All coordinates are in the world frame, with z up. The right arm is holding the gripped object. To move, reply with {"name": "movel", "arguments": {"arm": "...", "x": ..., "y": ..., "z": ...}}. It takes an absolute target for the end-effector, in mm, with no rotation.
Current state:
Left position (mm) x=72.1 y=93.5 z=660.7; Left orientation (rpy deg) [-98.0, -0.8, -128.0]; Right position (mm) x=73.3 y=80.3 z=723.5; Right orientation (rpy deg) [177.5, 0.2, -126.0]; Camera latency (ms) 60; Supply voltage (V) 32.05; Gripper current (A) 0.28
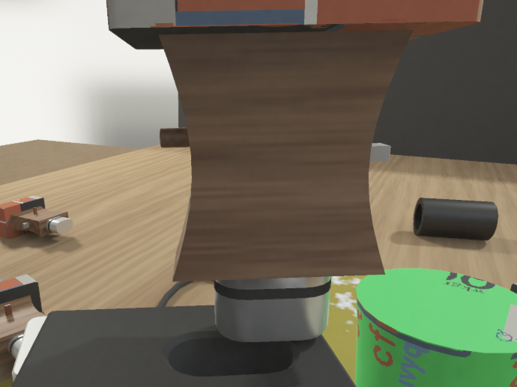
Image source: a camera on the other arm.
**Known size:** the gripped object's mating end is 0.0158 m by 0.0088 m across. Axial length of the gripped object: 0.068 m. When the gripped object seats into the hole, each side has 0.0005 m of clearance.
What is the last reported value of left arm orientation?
[-98.0, -0.8, -128.0]
